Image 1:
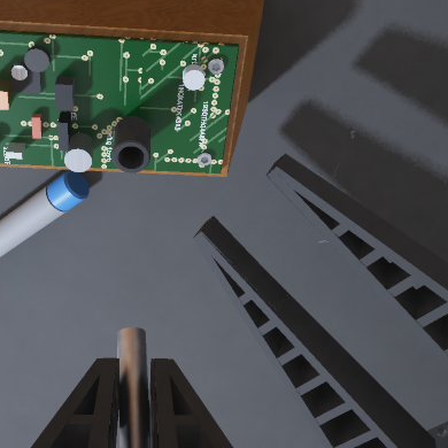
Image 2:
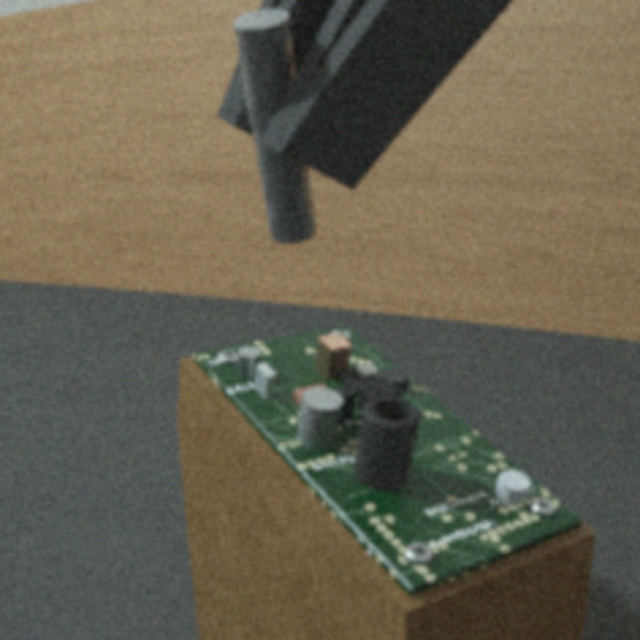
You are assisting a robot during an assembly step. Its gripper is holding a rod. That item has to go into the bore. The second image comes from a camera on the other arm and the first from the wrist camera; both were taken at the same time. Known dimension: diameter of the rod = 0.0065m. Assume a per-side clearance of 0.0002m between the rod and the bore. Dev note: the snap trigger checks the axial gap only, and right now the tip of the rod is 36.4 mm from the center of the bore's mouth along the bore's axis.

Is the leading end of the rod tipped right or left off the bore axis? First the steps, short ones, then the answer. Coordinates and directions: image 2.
Leading end at (293, 230)
30 mm back along its center line: (262, 26)
If it were straight, that would be at (323, 13)
The difference has a component of 51.8 px left
At about 8.13 px/mm, that's 51.8 / 8.13 = 6.4 mm
Its rear end leans asin(6.4 / 30) = 12° that way, so its leading end points right
Final answer: Right
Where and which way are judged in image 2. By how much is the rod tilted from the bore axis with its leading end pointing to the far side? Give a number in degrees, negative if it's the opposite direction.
15
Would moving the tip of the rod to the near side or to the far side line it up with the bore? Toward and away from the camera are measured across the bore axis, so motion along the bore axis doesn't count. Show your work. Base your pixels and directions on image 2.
Image 2: leading end at (293, 230), bore at (393, 410)
Image 1: leading end at (131, 333), bore at (131, 157)
Let g be the gap along the axis, d the offset away from image 2's camera, and s the offset to the right in image 2
s ≈ -19.2 mm
In image 2 it looks 21.5 mm out along the axis: 0.85 g + 0.52 d + 0.04 s = 21.5
In image 1 it looks 40.8 mm out along the axis: 0.52 g - 0.51 d - 0.68 s = 40.8
Solving: g = 36.6 mm, d = -17.1 mm
Final answer: Far side
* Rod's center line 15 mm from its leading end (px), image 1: (133, 398)
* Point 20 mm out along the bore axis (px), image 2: (412, 306)
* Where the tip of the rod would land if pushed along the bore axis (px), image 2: (269, 448)
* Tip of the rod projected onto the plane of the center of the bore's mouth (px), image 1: (134, 234)
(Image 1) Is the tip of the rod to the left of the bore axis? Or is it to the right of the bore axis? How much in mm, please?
1.8 mm right
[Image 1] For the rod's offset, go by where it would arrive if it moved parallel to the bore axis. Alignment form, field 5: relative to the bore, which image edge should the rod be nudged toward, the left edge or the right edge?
Left edge
